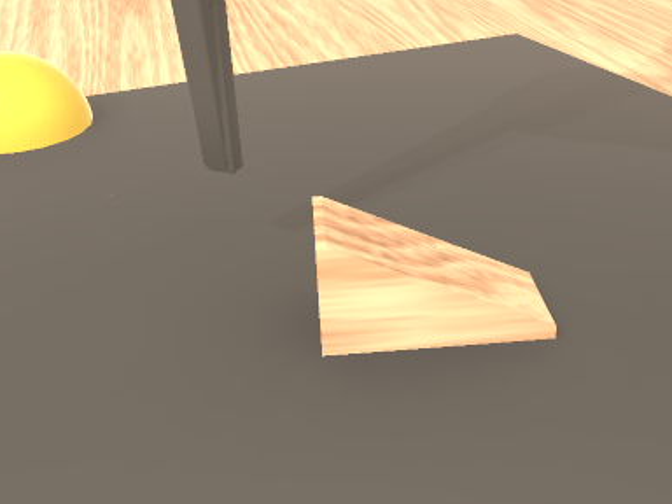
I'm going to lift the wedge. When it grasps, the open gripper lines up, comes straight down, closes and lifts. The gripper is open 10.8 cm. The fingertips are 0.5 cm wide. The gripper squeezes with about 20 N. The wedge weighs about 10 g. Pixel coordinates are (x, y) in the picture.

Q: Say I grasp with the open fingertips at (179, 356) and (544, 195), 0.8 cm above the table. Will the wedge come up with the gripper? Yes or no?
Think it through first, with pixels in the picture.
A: Way in: clear.
The fingers overlap it by 1.8 cm from their tips.
They meet a corner or a slope.
That's too steep for friction to hold.
Answer: No
